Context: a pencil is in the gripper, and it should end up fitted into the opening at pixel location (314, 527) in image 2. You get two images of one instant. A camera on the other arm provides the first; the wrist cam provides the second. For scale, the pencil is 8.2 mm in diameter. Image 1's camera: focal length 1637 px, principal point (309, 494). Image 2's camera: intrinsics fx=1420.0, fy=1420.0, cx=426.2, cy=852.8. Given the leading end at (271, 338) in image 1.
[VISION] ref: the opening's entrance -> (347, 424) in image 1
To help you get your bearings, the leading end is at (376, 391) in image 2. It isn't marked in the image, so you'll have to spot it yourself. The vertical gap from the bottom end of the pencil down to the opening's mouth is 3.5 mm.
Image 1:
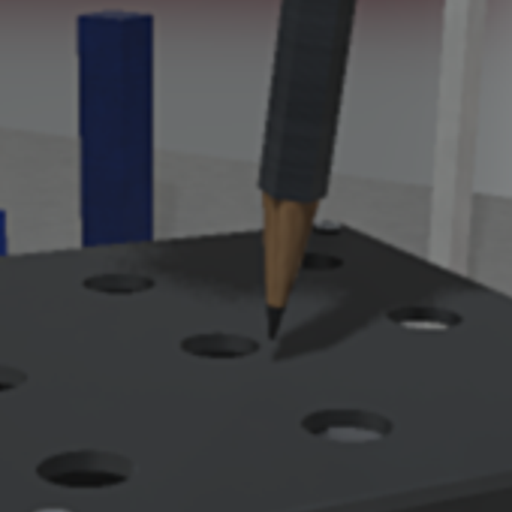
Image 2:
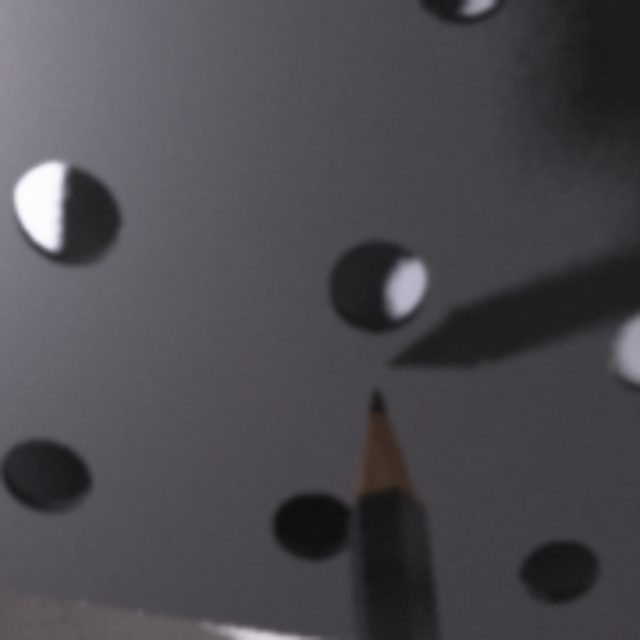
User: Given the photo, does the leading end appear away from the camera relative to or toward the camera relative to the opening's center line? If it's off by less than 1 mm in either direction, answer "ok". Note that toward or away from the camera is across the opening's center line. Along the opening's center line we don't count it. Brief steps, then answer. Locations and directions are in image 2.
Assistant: Image 2: leading end at (376, 391), opening at (314, 527)
Image 1: leading end at (271, 338), opening at (347, 424)
Let g be the gap along the axis, d the offset away from image 2's camera, and s the offset to the right in image 2
s ≈ 7.5 mm
In image 2 it looks -14.1 mm out along the axis: 0.61 g + 0.79 d - 0.03 s = -14.1
In image 1 it looks 10.0 mm out along the axis: 0.94 g - 0.24 d + 0.25 s = 10.0
Solving: g = 3.5 mm, d = -20.2 mm
=> toward
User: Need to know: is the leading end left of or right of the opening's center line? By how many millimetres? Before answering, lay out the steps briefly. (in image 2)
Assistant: Leading end at (376, 391), opening at (314, 527)
Gap along the axis ≈ 3.5 mm
Pushed straight in, it lands at (375, 373)
Its miss has a component of 66.1 px right
Scale that way ≈ 8.84 px/mm
Offset = 66.1 / 8.84 = 7.5 mm
=> right, 7.5 mm
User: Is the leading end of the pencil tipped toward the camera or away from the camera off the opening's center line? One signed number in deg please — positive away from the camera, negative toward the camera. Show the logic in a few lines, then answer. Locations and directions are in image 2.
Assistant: Leading end at (376, 391)
30 mm back along its center line: (394, 604)
If it were straight, that would be at (388, 574)
The difference has a component of 31.7 px away from the camera
At about 8.27 px/mm, that's 31.7 / 8.27 = 3.8 mm
Its tail end leans asin(3.8 / 30) = 7° that way, so its leading end points toward the camera
=> -7
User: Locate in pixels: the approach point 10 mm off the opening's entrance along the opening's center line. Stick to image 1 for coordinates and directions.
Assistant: (351, 337)
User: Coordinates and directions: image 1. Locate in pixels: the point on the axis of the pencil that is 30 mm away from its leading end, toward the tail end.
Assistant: (306, 91)
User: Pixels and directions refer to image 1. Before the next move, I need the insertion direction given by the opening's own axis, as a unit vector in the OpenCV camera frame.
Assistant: [-0.04, 0.92, 0.39]
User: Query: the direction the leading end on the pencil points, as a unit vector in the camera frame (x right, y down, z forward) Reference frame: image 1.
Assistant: [-0.14, 0.88, 0.46]
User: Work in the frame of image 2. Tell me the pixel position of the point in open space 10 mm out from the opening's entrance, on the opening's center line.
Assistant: (315, 582)
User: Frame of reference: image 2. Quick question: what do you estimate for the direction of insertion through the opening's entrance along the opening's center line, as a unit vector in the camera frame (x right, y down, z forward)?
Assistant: [-0.06, -0.77, 0.63]
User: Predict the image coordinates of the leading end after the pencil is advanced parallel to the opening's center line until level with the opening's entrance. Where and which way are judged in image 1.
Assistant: (270, 365)
